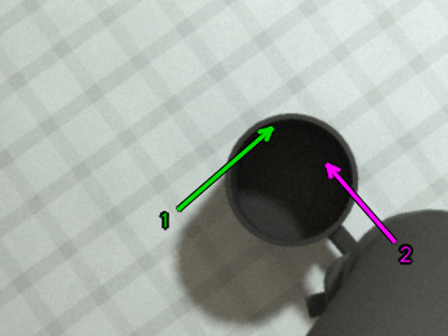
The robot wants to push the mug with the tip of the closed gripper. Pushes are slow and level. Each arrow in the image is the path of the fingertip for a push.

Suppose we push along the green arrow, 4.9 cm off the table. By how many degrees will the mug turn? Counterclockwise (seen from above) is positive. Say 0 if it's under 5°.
-53
